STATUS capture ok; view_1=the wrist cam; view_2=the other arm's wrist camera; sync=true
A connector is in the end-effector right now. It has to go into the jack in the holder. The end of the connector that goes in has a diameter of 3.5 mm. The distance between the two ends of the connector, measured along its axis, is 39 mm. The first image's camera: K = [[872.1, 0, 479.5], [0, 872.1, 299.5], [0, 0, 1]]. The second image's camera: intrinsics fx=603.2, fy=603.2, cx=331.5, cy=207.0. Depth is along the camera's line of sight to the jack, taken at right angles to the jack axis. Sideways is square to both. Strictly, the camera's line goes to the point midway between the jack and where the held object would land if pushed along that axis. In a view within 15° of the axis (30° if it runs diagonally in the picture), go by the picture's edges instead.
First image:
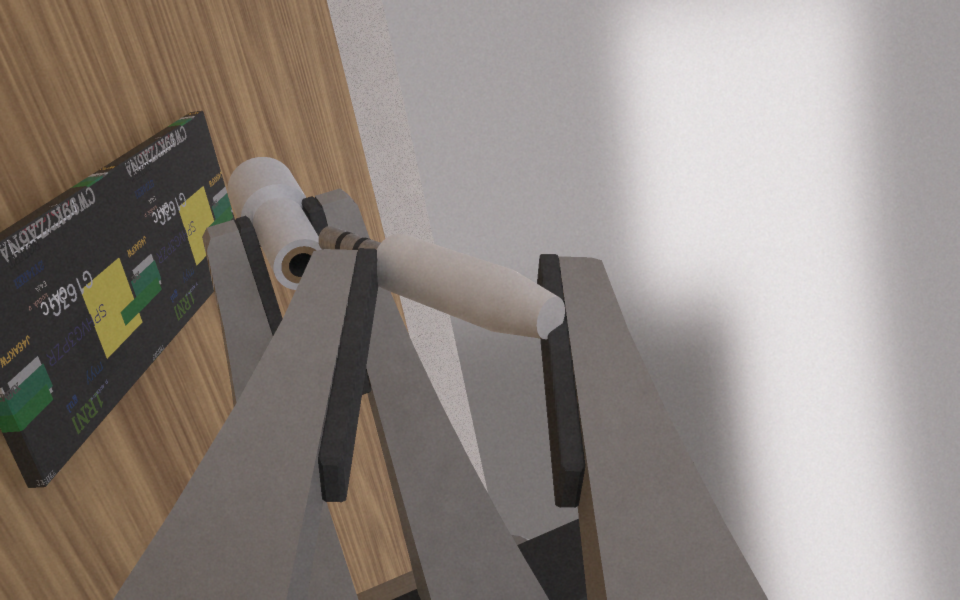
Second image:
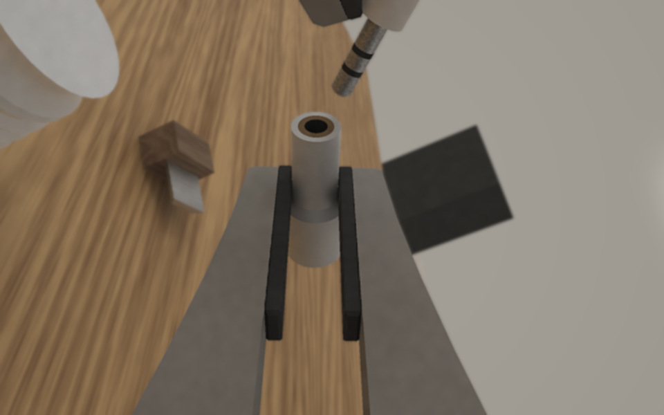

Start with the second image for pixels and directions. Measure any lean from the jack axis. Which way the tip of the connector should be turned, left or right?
It should be turned to the right.

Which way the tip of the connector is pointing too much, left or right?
It points too much to the left.

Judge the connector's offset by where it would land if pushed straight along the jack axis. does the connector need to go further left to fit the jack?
yes

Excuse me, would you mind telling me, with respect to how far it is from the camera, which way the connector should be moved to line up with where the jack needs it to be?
Nearer the camera

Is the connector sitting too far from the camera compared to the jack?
Yes

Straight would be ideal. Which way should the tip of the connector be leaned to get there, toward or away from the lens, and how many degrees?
Away from the lens, 4°

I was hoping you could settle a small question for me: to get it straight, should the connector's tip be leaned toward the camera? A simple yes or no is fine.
No
